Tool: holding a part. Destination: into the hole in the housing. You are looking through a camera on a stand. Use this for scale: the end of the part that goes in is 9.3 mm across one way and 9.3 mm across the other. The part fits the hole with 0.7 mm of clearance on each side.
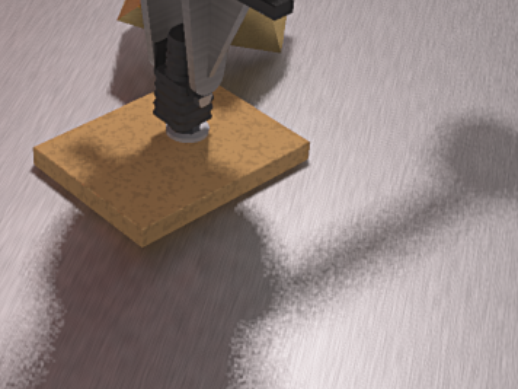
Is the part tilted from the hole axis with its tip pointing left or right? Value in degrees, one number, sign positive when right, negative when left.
-2

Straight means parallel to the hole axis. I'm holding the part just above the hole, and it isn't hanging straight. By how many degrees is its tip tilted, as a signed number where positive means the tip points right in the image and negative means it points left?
-2°

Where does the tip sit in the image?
x=181, y=126

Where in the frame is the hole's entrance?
x=187, y=126

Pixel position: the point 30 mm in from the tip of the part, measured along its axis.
x=185, y=66

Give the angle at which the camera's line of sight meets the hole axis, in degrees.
56°

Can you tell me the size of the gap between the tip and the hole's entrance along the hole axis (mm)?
1 mm

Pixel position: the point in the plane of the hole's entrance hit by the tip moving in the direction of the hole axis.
x=181, y=129

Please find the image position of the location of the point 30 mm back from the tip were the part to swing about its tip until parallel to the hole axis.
x=183, y=64

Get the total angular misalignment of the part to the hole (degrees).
3°
